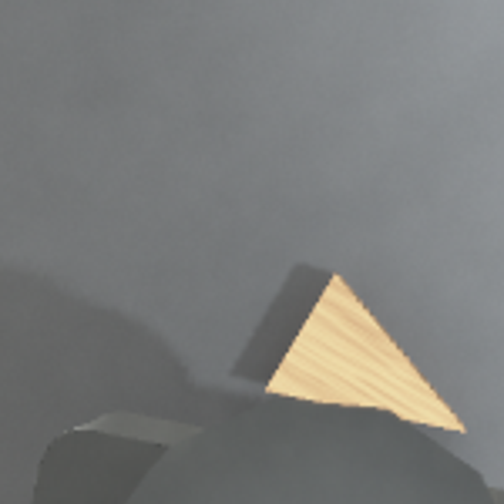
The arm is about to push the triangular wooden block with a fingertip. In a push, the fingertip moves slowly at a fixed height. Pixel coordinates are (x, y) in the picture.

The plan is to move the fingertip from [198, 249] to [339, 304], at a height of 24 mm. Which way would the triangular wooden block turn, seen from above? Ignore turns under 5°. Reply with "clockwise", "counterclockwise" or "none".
clockwise
